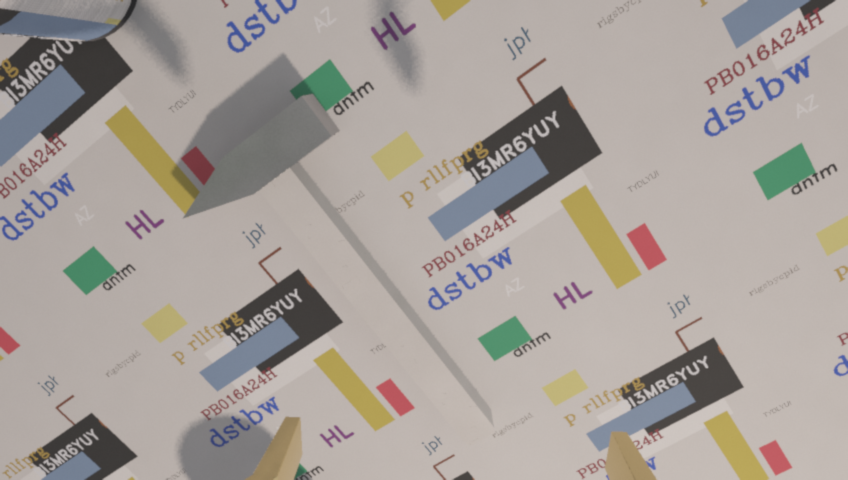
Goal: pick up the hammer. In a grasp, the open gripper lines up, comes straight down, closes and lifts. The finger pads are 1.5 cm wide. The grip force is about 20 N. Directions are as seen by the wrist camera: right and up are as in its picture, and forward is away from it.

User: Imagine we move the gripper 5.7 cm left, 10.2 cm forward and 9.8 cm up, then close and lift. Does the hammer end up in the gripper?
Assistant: No

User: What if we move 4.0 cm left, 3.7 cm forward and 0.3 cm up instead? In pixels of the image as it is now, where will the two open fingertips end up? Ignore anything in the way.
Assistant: [221, 391] and [470, 402]
